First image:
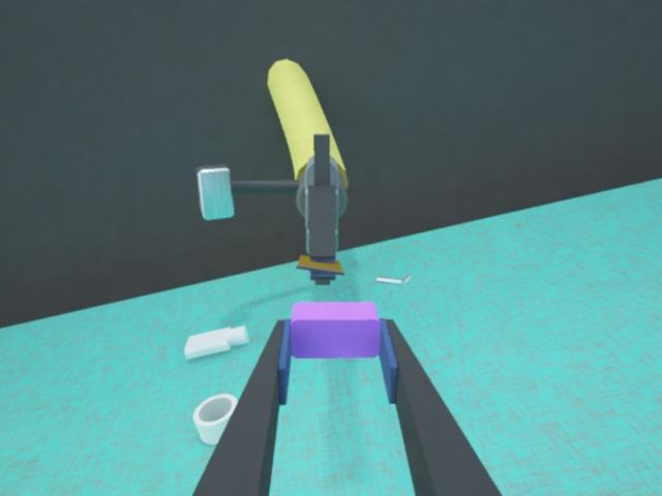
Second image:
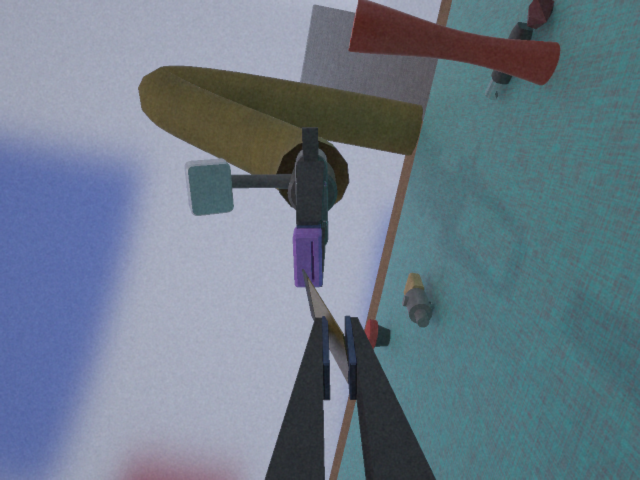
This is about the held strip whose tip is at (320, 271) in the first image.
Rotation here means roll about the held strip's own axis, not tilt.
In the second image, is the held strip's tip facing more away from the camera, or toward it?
Away

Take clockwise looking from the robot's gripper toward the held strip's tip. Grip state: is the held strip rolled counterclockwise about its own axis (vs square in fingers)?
Yes
